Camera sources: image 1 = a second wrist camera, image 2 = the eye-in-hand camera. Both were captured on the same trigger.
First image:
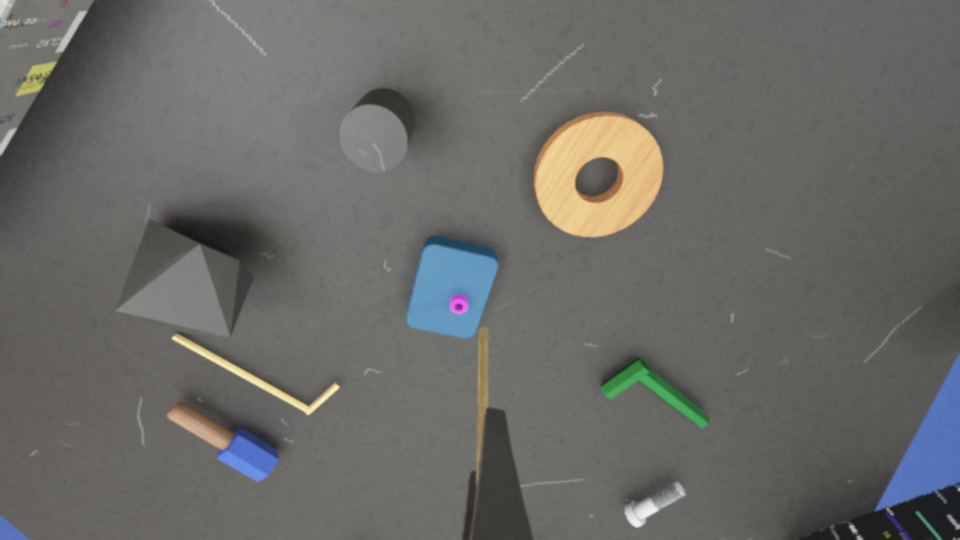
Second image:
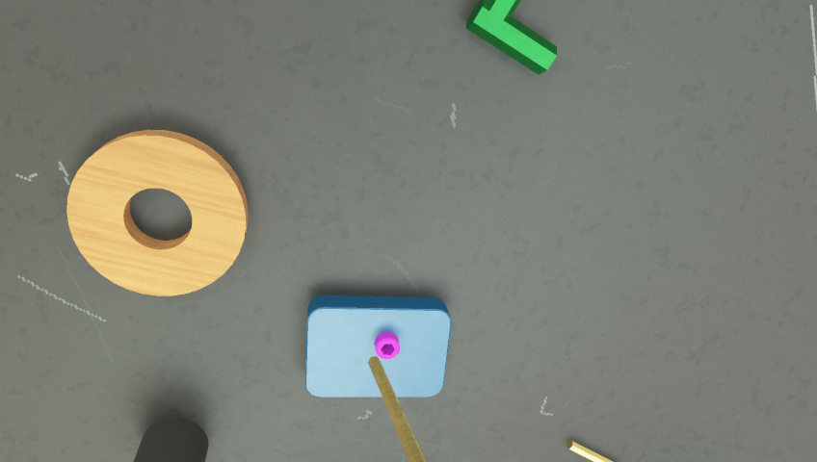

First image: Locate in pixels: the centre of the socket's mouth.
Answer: [458, 306]
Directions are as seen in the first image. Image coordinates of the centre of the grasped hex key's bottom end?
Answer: [483, 329]
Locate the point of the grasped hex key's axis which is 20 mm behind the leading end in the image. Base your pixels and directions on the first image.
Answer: [483, 375]
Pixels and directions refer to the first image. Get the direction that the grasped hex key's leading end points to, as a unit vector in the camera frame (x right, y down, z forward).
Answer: [0.01, -0.65, 0.76]
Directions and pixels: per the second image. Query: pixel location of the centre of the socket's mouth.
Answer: [387, 349]
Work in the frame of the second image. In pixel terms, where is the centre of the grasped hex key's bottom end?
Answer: [373, 360]
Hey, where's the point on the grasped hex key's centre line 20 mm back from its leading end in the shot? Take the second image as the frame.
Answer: [394, 408]
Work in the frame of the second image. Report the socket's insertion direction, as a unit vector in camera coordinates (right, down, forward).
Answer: [-0.12, -0.37, 0.92]
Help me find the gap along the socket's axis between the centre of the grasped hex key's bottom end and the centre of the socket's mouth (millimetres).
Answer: 18.3
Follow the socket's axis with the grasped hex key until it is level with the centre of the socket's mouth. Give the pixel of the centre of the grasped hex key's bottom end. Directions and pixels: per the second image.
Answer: [369, 324]
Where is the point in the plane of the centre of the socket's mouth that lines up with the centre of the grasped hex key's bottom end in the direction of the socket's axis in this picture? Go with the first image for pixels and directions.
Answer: [482, 299]
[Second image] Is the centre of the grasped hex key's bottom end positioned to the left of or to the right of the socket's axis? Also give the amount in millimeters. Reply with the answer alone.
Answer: 4.1 mm left
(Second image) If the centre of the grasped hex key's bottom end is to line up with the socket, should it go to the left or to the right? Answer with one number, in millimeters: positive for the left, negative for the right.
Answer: -4.1
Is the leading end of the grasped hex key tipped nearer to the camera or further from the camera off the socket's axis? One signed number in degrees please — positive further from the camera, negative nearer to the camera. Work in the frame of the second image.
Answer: -1
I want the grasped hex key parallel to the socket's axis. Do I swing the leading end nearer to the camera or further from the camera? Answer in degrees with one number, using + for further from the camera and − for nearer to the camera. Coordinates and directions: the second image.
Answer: 1
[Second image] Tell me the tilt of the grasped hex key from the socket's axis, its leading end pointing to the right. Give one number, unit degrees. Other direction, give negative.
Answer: -9
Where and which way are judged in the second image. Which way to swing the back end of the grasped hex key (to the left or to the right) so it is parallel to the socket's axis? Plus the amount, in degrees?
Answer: 9 degrees left
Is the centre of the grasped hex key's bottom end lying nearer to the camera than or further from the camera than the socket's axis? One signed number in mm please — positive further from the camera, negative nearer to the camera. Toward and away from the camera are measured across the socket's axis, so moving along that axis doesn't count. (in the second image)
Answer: -8.8
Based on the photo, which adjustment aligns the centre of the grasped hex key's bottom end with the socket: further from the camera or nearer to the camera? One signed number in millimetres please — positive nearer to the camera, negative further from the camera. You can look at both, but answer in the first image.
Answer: -3.4
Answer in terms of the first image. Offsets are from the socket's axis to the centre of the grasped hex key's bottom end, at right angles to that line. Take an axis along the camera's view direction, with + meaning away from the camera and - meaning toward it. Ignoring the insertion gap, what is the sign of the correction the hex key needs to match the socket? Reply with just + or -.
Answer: +
